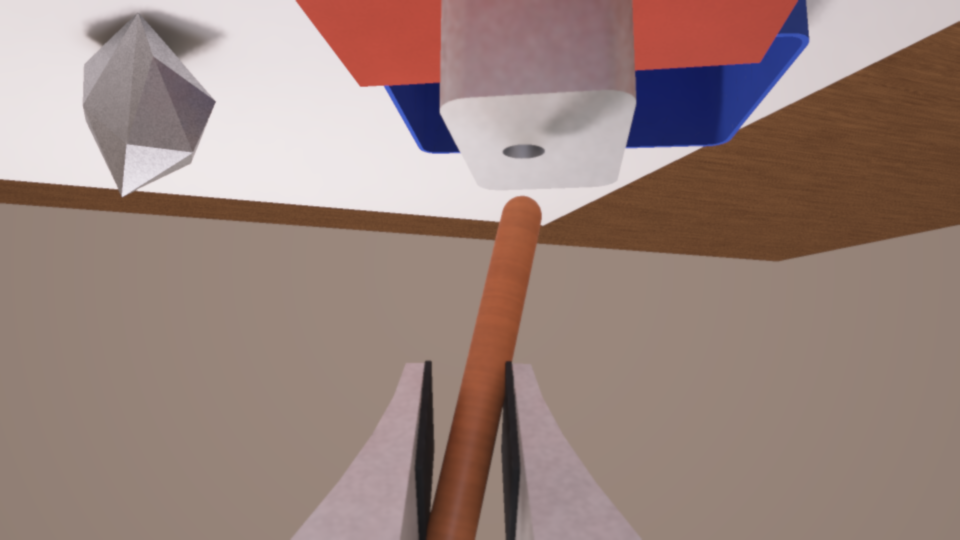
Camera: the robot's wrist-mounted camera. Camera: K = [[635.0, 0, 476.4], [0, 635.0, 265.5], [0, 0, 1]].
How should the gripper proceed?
Tilt the held peg's rear end 11.3° right and 14.9° farther from the camera, pivoting on its tip. Shift the held peg 1.8 mm farther from the camera. Then guide it straight in.
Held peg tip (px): (525, 198)
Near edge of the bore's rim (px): (523, 144)
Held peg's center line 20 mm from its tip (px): (497, 323)
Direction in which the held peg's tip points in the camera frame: [0.22, -0.90, 0.38]
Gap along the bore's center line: 8.0 mm
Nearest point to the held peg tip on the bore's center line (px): (524, 201)
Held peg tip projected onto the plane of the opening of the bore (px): (525, 147)
